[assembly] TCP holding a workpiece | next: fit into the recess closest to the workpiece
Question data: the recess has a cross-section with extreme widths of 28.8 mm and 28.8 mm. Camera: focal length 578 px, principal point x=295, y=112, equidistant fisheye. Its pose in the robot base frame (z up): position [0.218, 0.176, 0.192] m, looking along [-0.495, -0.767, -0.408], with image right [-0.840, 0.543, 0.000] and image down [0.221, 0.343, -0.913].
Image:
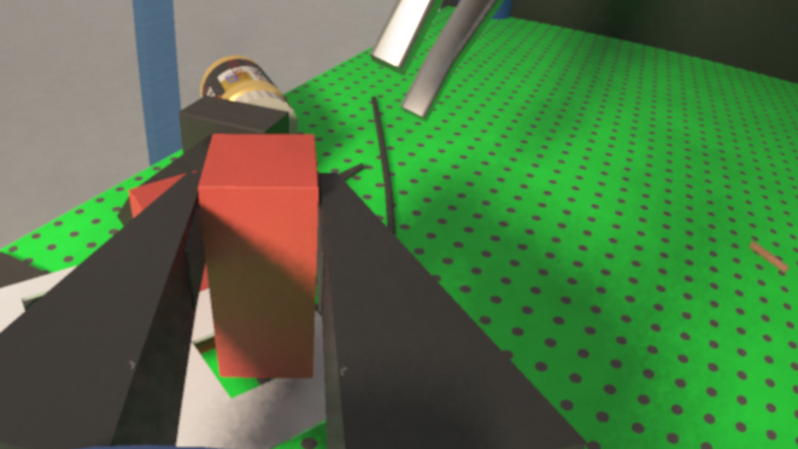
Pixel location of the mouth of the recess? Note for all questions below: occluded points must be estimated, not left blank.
x=248, y=352
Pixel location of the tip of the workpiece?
x=267, y=345
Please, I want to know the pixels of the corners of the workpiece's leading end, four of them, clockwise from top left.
x=228, y=314, x=311, y=315, x=313, y=378, x=220, y=377
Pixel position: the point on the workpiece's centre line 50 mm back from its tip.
x=262, y=218
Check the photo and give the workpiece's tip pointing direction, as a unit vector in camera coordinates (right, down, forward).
[0.00, 0.91, 0.41]
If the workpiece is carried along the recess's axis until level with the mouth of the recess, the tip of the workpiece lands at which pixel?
x=268, y=359
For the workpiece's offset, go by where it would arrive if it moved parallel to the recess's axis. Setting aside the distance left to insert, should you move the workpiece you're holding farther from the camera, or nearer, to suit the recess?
Farther
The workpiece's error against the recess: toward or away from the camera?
Toward
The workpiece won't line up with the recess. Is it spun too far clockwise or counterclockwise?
It's spun 33° too far clockwise.
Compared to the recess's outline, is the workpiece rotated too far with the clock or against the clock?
with
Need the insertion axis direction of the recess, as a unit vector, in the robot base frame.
[0.00, 0.00, -1.00]
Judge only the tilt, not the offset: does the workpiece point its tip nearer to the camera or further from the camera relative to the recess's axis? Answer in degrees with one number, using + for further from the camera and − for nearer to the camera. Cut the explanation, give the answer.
0
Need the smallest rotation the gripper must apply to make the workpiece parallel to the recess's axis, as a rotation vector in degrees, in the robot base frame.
[0, 0, 0]
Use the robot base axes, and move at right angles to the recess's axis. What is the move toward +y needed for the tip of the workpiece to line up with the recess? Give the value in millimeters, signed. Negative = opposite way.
-6
